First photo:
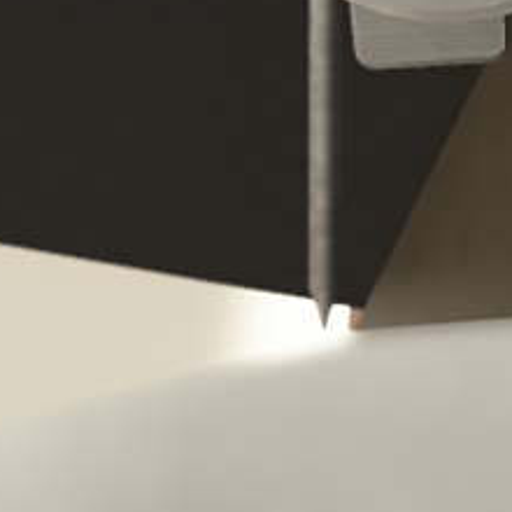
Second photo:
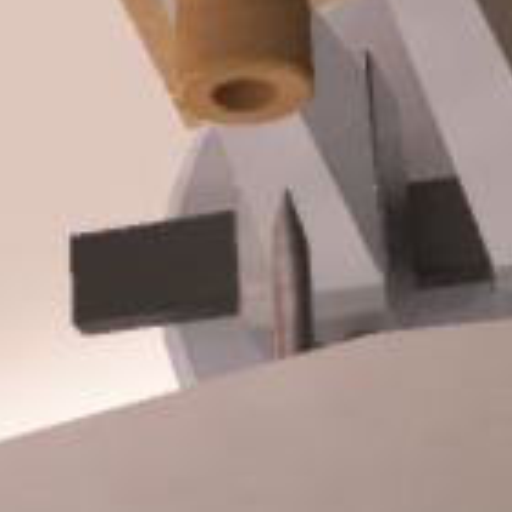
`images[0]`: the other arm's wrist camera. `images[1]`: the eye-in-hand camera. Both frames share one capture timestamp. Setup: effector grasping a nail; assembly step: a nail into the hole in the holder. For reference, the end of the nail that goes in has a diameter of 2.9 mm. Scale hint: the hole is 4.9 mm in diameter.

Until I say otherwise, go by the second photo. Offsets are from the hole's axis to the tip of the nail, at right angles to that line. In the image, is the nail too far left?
No

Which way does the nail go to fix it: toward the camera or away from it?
Toward the camera, 3.1 mm.

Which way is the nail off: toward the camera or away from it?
Away from the camera, 3.1 mm.

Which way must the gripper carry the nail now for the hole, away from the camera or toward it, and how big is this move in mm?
Toward the camera, 3.1 mm.
